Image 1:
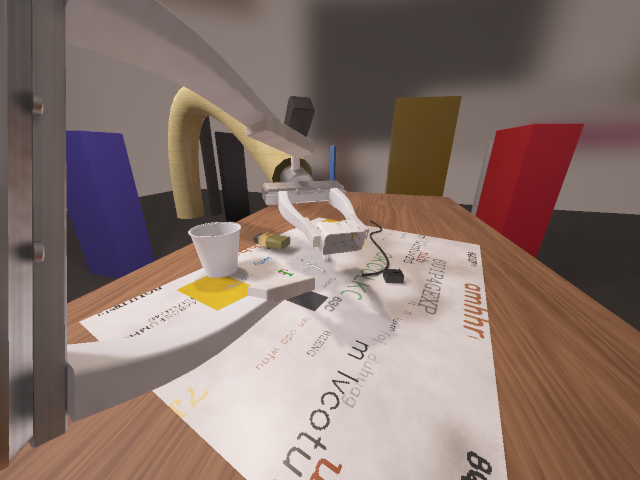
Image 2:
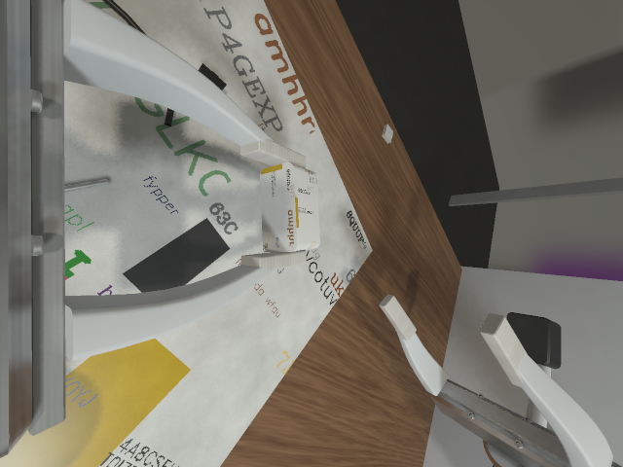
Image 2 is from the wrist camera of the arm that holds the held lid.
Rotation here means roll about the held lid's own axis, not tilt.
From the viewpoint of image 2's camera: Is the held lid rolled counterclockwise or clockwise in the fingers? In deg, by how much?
Counterclockwise, 3°
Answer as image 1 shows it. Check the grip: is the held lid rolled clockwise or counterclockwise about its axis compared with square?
Clockwise
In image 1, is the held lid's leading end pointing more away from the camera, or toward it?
Toward
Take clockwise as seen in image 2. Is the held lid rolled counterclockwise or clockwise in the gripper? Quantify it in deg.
Counterclockwise, 3°
